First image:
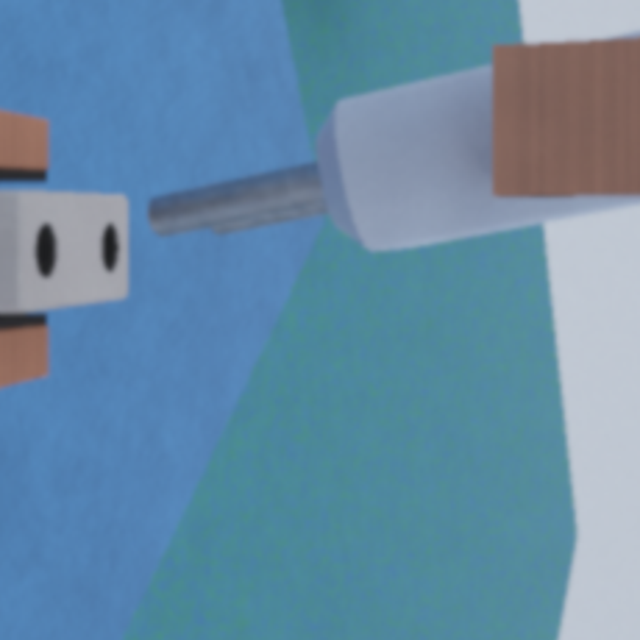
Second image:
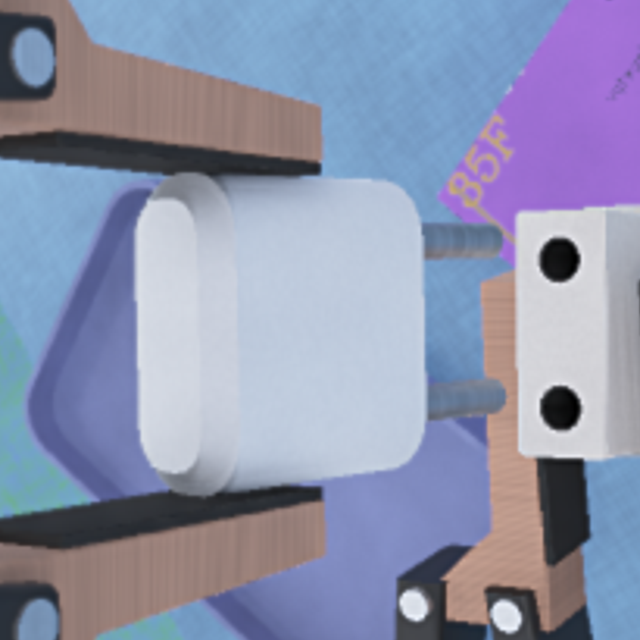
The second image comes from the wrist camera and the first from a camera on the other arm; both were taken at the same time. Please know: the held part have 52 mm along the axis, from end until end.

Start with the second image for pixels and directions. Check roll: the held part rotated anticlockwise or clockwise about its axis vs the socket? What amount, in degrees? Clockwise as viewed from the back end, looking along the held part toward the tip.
0°
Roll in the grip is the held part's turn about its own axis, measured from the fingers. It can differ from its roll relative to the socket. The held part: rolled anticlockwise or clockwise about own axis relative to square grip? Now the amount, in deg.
0°
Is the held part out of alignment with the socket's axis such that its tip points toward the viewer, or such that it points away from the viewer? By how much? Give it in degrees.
toward, 11°
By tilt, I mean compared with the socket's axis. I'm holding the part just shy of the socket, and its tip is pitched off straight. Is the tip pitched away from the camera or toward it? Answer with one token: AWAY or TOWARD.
TOWARD
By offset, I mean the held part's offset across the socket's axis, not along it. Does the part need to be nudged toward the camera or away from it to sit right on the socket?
Toward it
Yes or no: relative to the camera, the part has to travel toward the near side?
Yes
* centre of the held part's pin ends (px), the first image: (183, 217)
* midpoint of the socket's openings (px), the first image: (80, 249)
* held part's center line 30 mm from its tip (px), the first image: (460, 160)
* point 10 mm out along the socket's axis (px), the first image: (164, 249)
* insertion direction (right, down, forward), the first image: [-0.91, 0.00, 0.41]
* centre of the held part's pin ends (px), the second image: (493, 318)
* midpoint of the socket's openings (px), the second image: (559, 334)
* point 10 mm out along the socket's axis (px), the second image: (524, 335)
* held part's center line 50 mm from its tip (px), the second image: (182, 335)
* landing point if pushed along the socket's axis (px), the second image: (535, 317)
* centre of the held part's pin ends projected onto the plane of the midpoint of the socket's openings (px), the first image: (87, 218)
